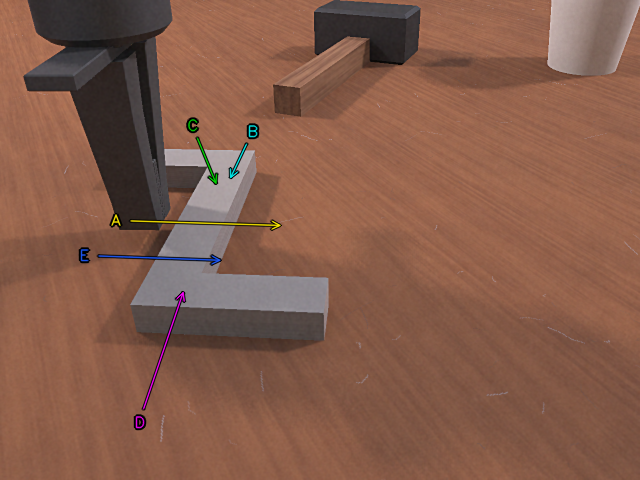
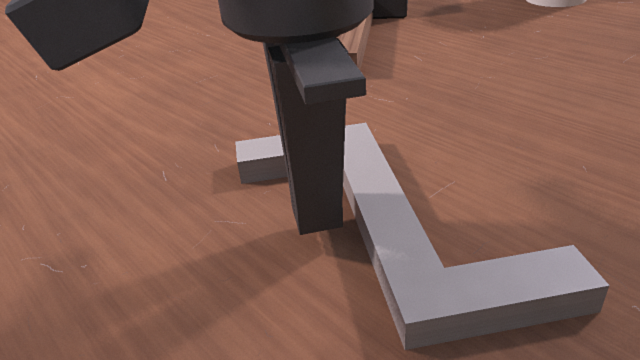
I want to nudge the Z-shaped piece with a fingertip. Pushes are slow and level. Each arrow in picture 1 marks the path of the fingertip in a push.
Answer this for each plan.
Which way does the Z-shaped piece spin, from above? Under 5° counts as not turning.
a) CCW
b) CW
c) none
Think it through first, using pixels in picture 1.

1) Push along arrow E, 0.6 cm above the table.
Center of mass: (206, 224)
Path: (98, 255) to (219, 260)
Looking along the push, its line passes 3.0 cm right of the center of mass.
Pushing on the right turns it counterclockwise.
Answer: a
